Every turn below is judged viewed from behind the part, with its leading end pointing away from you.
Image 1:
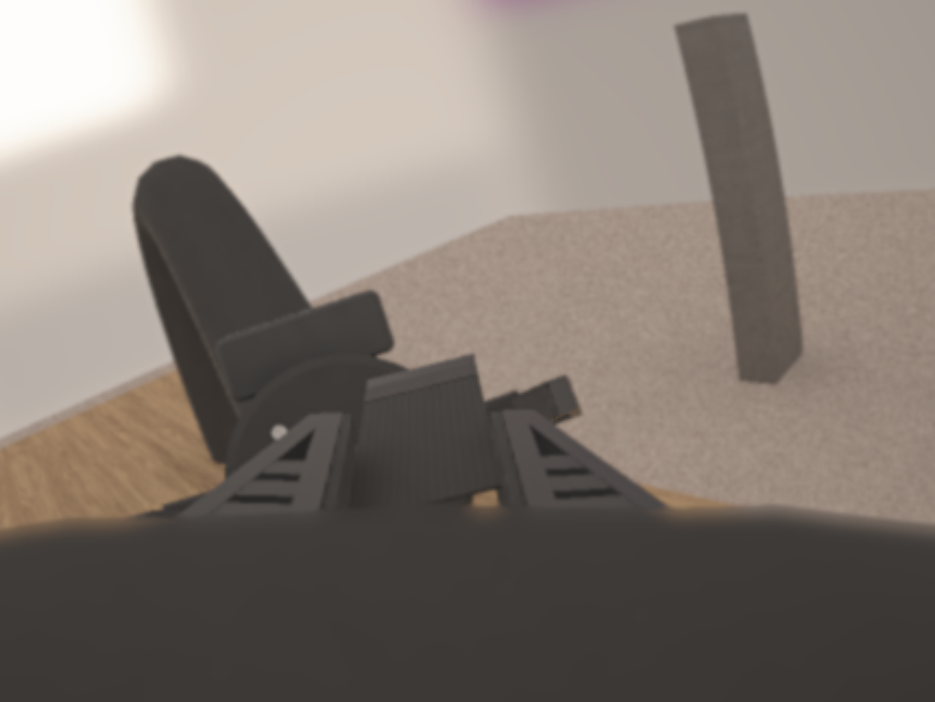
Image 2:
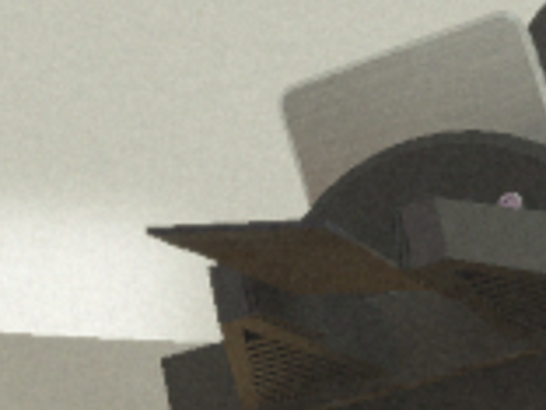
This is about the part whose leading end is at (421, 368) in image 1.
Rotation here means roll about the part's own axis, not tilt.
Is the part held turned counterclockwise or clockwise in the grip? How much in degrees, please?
Counterclockwise, 14.2°
